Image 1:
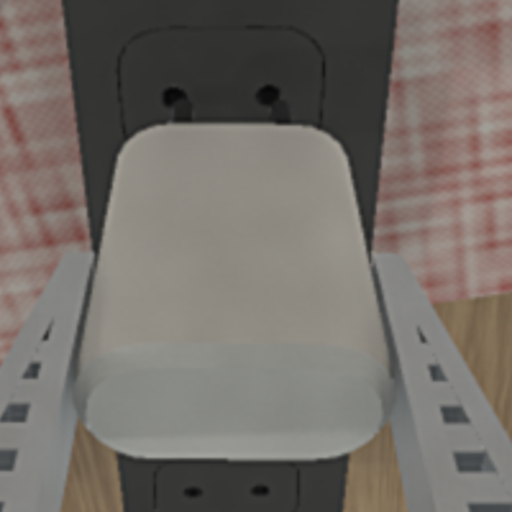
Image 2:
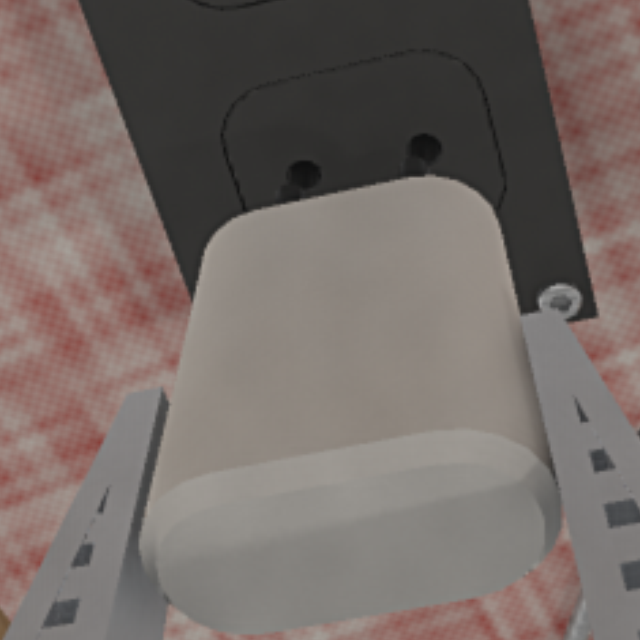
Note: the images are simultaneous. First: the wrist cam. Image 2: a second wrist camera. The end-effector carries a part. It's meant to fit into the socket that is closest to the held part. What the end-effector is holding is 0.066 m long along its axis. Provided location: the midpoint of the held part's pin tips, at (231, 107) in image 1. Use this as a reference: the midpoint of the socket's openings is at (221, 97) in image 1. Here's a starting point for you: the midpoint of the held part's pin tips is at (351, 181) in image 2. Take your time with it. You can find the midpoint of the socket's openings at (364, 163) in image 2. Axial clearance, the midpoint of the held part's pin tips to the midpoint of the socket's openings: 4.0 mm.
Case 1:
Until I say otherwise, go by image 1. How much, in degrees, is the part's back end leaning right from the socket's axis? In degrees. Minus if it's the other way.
-1.2
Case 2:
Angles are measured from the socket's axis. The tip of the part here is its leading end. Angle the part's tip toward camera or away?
toward
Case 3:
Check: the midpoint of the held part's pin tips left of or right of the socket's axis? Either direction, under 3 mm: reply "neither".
neither
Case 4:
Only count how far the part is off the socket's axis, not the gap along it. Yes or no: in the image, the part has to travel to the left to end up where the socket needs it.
Yes
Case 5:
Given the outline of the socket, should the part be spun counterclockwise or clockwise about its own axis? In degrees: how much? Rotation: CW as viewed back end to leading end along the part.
counterclockwise, 0.9°
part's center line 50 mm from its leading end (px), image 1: (233, 311)
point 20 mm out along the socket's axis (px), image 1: (223, 162)
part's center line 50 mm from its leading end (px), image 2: (349, 425)
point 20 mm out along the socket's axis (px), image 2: (361, 234)
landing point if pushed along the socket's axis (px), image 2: (352, 168)
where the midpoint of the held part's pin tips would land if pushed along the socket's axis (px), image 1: (231, 95)
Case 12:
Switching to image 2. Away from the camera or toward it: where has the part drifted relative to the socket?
Away from it
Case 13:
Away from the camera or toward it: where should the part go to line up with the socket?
Toward it
